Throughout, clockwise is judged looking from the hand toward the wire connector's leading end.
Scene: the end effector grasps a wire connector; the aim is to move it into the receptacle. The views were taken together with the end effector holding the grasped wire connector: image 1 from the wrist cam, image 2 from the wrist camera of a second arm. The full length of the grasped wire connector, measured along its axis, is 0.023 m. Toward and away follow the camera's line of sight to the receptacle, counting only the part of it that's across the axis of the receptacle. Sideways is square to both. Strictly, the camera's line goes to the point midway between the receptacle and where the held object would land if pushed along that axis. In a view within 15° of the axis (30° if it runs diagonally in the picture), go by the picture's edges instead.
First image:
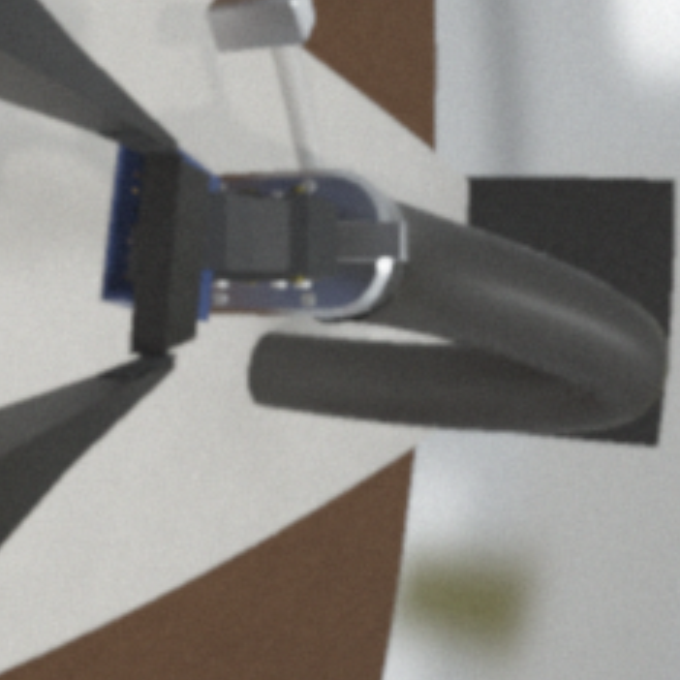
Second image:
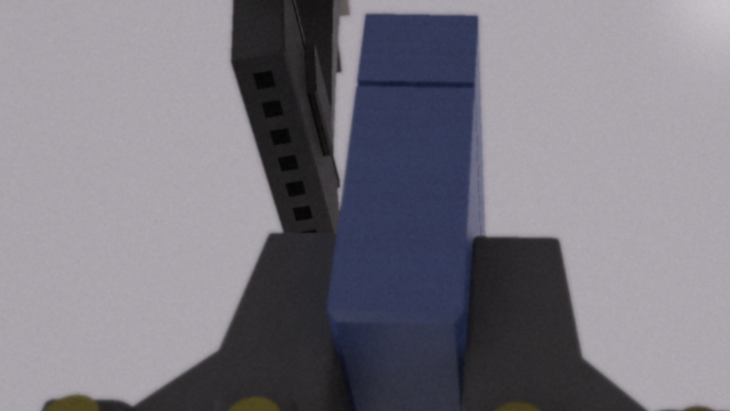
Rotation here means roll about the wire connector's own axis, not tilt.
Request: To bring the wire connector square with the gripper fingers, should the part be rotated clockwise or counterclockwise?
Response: counterclockwise

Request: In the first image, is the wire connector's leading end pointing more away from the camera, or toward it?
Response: away

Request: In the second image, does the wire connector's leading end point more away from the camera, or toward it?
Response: toward

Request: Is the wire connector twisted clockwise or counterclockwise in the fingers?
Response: clockwise
